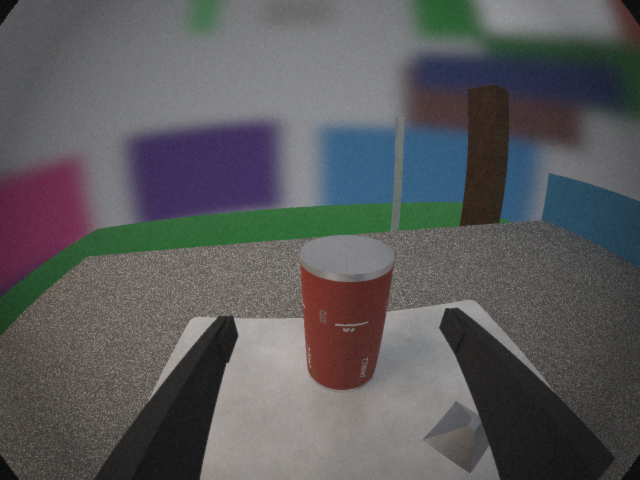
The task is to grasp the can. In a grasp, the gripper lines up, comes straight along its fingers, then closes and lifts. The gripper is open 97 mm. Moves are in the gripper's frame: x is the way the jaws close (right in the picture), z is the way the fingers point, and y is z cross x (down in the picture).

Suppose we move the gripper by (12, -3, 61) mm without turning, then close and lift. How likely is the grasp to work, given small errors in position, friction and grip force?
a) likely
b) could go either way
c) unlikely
b

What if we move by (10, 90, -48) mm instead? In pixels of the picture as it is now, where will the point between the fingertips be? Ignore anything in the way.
(357, 479)

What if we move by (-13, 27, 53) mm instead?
(316, 305)

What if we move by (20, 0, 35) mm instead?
(371, 284)

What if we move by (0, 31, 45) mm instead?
(335, 315)

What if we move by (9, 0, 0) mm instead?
(364, 325)

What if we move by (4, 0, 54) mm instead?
(341, 269)

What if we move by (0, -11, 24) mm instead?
(339, 278)

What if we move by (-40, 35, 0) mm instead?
(264, 372)
